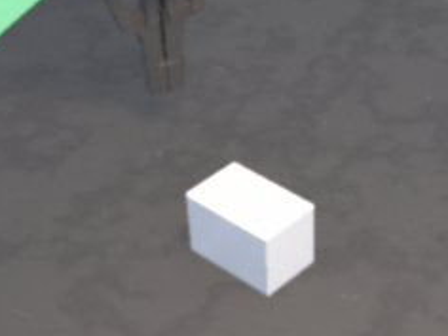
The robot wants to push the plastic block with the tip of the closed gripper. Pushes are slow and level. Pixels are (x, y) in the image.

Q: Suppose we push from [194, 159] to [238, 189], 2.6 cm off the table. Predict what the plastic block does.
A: It slides, and turns clockwise by about 10° (seen from above).

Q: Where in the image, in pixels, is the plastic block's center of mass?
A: [250, 228]

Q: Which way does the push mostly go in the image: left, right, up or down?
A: right
